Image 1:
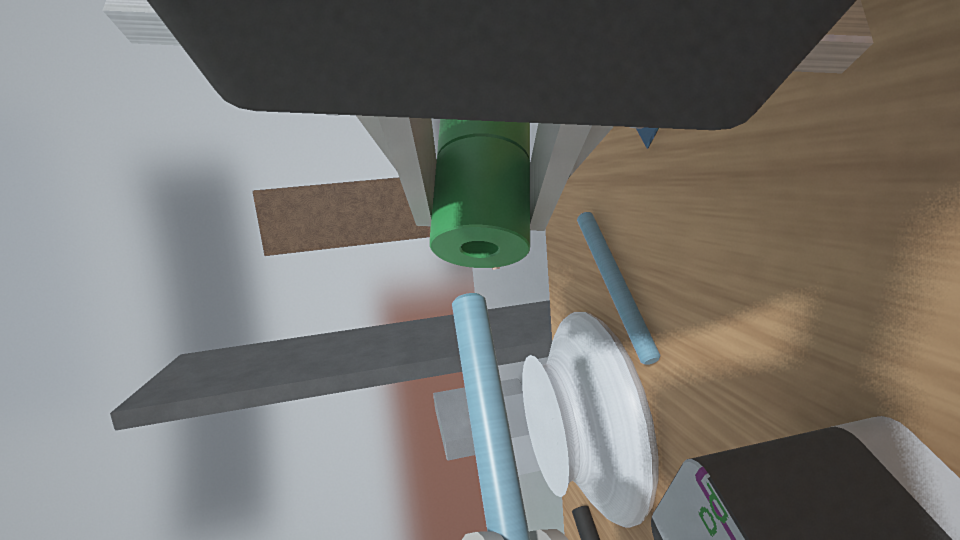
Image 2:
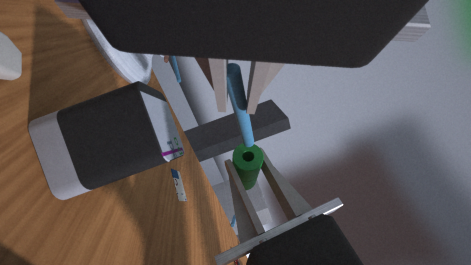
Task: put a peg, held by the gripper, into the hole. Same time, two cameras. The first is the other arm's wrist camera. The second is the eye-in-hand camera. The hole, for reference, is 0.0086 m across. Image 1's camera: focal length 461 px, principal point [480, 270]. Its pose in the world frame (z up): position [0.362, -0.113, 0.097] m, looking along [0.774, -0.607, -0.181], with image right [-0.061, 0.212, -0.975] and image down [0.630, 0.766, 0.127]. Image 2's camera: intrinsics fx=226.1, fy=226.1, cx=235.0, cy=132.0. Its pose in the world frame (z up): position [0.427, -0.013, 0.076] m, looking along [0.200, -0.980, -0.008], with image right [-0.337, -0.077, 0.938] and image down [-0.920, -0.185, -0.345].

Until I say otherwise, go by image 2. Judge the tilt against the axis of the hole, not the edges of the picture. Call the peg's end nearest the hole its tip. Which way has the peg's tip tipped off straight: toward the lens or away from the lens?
Away from the lens, by 7°.

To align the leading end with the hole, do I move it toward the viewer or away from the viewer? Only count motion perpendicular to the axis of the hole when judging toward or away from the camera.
toward

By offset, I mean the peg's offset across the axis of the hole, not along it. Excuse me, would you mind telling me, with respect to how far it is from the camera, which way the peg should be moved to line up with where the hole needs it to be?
Nearer the camera

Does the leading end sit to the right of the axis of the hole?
no

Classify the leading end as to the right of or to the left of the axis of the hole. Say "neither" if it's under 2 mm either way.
neither
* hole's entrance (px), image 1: [479, 249]
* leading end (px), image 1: [468, 297]
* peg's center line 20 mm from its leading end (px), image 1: [482, 383]
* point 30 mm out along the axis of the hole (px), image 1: [474, 382]
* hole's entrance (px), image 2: [248, 156]
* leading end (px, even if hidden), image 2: [248, 142]
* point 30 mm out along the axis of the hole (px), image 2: [252, 135]
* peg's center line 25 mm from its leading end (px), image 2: [244, 126]
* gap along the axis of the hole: 9.8 mm
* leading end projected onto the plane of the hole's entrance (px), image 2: [247, 148]
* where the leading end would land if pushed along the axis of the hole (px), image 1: [470, 258]

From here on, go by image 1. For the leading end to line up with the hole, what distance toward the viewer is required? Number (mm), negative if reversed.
5.6

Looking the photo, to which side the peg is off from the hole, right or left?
Left

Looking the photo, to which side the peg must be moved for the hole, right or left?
Right
